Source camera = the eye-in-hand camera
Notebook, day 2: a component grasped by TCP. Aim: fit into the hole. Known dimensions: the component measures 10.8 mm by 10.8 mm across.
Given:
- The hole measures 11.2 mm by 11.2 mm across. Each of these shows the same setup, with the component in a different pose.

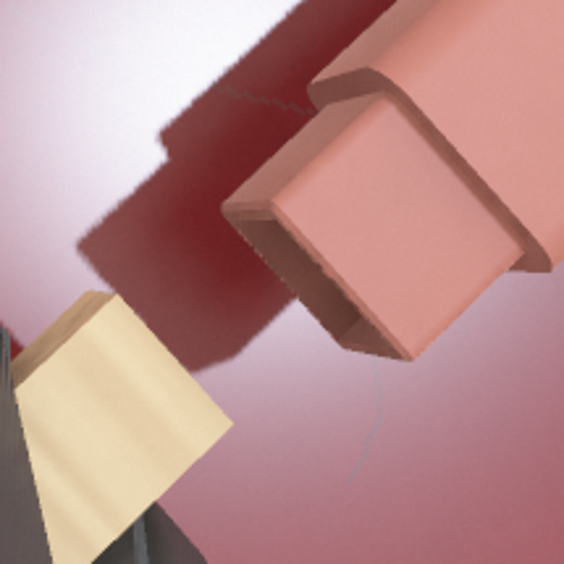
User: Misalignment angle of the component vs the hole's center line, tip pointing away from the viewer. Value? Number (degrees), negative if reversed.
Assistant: 0
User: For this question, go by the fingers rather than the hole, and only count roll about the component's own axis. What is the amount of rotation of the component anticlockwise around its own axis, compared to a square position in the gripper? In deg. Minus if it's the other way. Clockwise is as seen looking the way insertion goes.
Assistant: 12
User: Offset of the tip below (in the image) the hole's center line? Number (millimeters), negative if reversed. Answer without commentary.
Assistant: -3
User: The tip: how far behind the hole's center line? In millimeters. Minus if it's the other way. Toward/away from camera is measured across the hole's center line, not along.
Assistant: -2
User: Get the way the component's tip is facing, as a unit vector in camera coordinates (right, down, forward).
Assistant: [0.74, -0.66, 0.16]

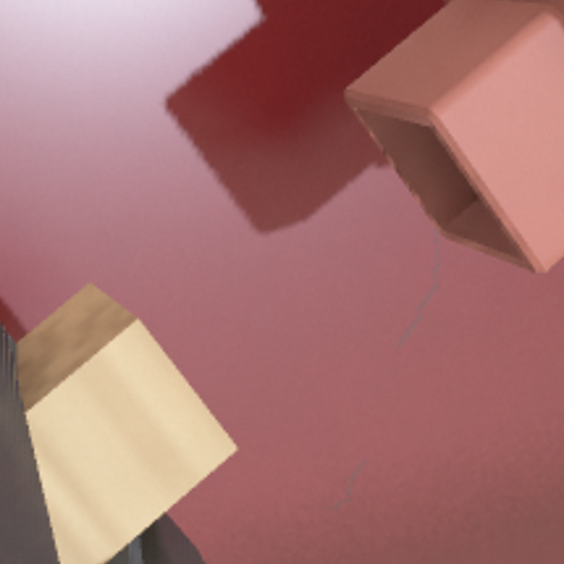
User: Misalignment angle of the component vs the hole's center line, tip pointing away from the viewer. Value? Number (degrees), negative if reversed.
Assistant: 0
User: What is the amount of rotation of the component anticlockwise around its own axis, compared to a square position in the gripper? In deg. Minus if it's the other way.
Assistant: 0
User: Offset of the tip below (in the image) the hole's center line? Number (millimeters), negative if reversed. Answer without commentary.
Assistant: -3
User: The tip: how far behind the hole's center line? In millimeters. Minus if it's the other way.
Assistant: -1
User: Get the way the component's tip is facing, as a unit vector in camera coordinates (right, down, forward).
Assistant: [0.77, -0.62, 0.13]

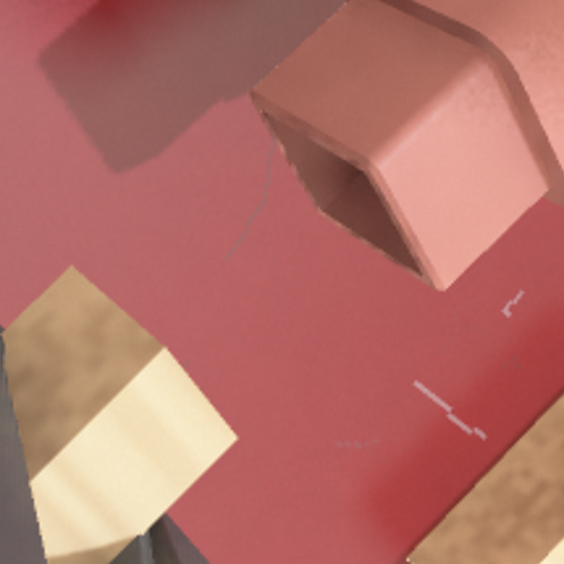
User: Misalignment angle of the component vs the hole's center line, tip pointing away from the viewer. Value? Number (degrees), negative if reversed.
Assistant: -2
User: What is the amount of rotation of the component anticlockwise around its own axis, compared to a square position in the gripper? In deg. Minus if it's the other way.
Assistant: -25
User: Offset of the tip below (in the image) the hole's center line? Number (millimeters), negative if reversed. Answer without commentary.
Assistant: -1
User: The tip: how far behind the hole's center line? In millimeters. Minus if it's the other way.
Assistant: -3
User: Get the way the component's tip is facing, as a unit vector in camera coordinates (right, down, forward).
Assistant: [0.72, -0.68, 0.14]
